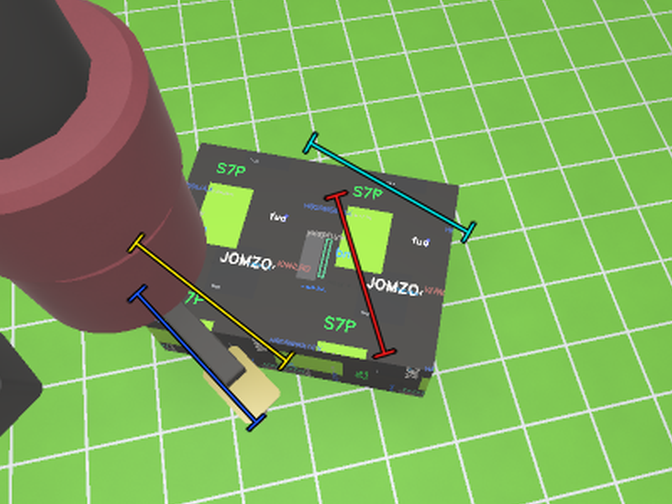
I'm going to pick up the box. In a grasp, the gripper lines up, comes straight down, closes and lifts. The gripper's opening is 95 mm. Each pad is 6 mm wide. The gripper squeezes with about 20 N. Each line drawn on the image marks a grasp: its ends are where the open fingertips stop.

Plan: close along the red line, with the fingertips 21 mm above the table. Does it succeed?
No
